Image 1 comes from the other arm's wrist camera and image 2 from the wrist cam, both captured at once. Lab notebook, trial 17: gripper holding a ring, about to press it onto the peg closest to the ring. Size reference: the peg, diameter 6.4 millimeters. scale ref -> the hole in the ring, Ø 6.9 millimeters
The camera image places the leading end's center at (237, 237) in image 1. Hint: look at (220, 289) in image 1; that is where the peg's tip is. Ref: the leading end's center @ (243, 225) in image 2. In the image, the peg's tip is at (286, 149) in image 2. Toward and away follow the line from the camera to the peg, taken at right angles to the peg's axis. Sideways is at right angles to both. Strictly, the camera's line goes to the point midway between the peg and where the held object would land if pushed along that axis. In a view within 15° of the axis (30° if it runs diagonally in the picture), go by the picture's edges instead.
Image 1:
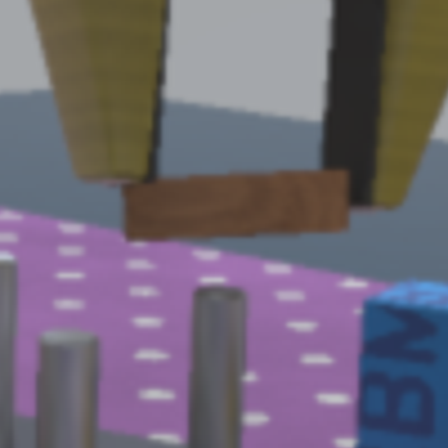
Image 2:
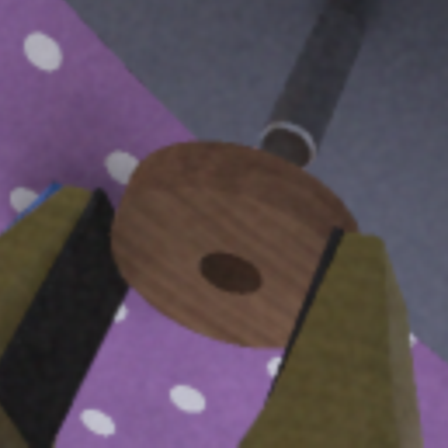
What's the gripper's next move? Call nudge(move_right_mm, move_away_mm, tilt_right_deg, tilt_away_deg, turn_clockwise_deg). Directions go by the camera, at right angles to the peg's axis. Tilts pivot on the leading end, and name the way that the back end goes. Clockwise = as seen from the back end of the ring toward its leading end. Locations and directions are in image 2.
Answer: nudge(0.9, -8.9, -6, -9, 0)

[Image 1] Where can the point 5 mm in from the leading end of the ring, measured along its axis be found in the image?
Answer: (235, 194)

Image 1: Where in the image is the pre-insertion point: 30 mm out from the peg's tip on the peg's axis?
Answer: (230, 26)

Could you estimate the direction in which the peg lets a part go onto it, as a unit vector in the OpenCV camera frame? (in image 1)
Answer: [-0.05, 0.98, 0.22]

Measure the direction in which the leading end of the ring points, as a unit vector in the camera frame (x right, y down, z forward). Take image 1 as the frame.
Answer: [0.05, 1.00, 0.05]

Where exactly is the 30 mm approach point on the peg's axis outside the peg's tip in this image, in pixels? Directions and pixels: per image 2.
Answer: (211, 324)

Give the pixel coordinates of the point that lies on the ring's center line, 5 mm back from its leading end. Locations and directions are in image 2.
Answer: (234, 258)

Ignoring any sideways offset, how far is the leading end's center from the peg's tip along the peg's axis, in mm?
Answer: 4.7 mm

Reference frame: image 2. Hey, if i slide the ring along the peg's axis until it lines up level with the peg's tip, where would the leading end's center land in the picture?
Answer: (254, 201)

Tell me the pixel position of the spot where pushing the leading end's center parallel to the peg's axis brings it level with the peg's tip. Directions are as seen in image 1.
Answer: (235, 276)

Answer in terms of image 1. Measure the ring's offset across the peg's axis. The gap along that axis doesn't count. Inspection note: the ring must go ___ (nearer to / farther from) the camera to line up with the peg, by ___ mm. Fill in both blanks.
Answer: Nearer to, 8.8 mm

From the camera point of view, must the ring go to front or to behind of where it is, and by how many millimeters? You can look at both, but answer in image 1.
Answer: To front, 8.8 mm

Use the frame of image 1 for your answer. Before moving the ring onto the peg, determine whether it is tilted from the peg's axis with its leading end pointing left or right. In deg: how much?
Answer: 5 degrees right

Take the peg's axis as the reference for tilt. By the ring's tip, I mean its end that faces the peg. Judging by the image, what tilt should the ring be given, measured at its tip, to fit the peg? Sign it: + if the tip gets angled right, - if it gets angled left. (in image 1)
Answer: -5°
